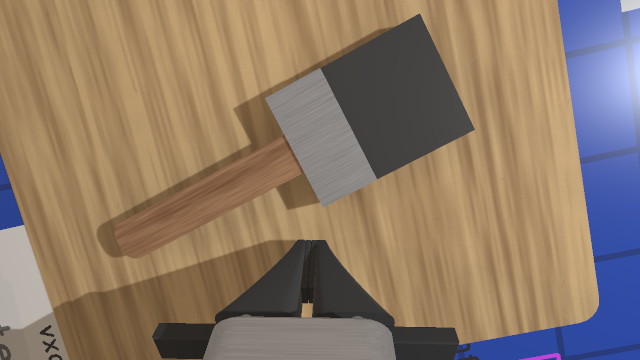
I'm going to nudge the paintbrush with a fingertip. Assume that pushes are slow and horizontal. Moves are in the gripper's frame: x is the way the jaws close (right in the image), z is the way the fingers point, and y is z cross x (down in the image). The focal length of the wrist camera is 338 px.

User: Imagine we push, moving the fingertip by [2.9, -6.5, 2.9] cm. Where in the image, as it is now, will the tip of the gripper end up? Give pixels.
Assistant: [379, 84]

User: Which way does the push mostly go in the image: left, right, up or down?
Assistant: up

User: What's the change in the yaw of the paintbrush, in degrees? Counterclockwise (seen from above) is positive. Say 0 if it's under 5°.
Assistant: 31

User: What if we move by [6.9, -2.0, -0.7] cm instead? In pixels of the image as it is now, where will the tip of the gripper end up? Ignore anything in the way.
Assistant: [484, 222]

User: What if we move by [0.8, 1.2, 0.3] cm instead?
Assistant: [330, 263]

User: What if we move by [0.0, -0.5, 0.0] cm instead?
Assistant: [311, 239]

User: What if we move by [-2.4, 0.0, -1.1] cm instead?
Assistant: [254, 264]
